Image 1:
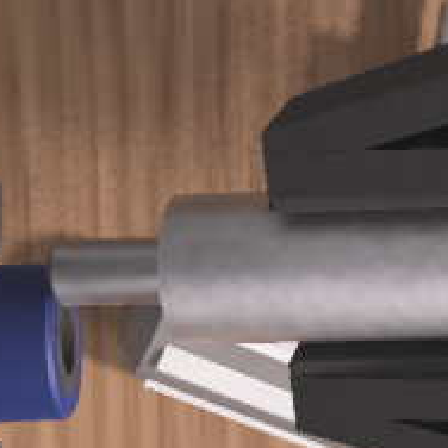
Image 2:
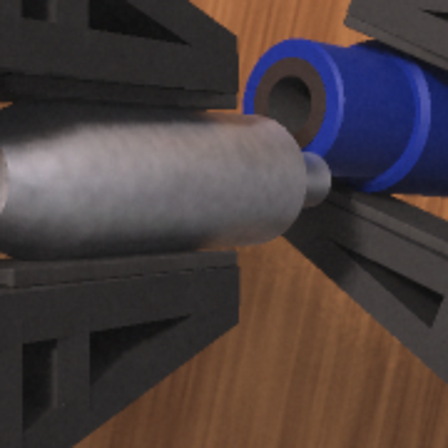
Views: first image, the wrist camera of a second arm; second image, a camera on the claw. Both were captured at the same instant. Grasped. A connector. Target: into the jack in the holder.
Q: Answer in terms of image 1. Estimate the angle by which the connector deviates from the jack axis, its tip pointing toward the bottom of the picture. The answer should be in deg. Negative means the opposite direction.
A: -1

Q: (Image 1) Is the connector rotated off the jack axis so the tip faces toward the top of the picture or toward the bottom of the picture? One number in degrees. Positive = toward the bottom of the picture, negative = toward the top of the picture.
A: -1

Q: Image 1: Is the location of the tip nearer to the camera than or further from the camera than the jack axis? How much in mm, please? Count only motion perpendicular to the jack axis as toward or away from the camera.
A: nearer, 6.2 mm

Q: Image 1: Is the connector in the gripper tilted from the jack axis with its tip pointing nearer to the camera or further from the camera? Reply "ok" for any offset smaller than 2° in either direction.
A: further

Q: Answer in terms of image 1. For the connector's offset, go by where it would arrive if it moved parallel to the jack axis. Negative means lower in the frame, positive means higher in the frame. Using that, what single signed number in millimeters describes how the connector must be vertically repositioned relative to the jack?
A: -5.8 mm
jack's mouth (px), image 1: (67, 340)
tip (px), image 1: (55, 272)
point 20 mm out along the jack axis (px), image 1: (295, 330)
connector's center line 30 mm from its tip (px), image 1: (412, 263)
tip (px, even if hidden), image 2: (311, 179)
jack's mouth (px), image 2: (289, 104)
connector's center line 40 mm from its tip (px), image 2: (32, 180)
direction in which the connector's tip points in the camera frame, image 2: [0.35, 0.00, 0.94]
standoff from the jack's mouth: 0.5 mm
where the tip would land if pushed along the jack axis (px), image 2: (314, 180)
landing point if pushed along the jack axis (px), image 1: (48, 273)

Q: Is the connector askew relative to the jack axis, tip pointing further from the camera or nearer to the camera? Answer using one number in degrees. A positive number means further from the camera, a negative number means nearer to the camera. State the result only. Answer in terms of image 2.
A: 11

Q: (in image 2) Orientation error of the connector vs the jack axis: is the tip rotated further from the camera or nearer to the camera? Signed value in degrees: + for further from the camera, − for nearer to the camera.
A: 11
